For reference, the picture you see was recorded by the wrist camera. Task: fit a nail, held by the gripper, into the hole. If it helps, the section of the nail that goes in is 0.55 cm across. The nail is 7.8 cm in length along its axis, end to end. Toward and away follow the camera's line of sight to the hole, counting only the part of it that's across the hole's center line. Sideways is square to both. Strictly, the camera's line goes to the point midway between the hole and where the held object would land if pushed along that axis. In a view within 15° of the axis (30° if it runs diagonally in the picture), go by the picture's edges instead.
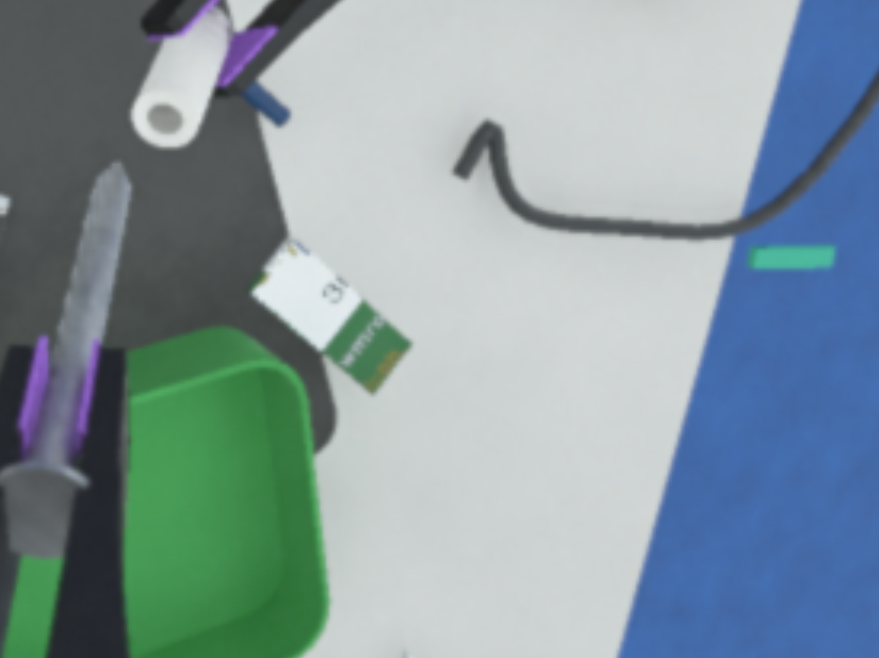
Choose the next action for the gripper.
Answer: Tilt the nail's tail end 6° to the left and 11° away from the viewer, pivoting on its tip. Move the nail 4.2 mm to the right and 1.4 mm away from the viewer. Then slide it straight in.
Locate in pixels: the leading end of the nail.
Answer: (117, 163)
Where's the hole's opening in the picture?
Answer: (165, 119)
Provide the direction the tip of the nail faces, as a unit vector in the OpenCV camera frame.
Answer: [0.05, -0.46, 0.89]
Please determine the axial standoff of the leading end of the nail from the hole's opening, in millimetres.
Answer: 17.8 mm
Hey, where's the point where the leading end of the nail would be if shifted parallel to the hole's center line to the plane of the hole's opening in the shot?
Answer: (144, 103)
